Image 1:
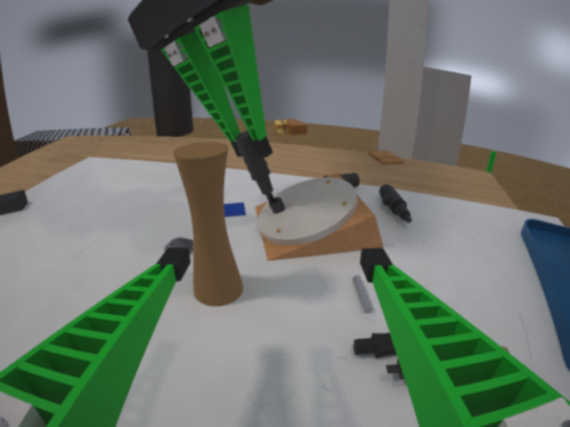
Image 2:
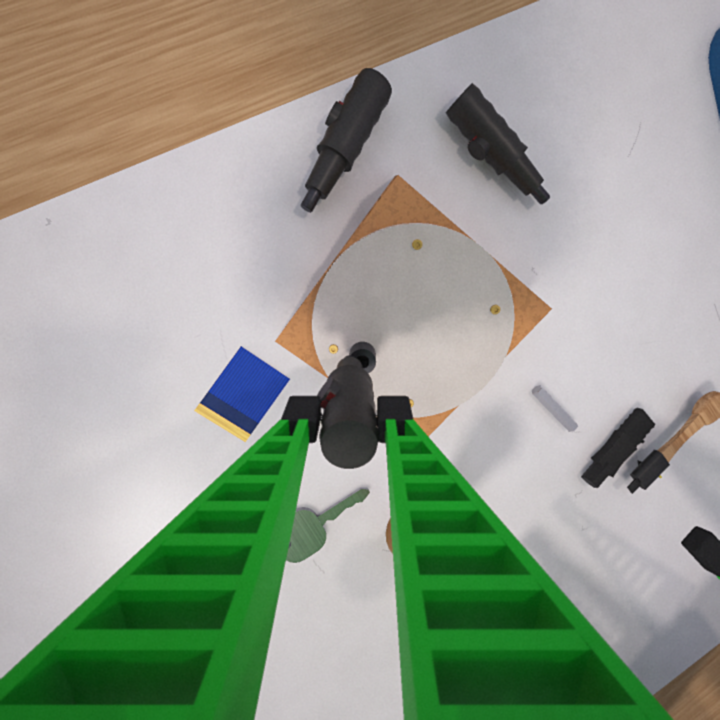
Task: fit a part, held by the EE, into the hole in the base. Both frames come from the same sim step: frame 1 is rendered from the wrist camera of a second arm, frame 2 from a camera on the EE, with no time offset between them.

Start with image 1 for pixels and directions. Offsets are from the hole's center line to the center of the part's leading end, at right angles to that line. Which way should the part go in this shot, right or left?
It should go right.

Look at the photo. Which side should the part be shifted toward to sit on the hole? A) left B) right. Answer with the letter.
B

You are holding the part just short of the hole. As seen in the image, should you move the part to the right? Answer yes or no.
Yes

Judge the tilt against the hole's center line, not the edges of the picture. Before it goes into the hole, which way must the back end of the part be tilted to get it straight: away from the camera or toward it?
The back end must be tilted 2° away from the camera.

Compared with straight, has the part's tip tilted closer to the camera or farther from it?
Farther from the camera.

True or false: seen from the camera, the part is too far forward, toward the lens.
False
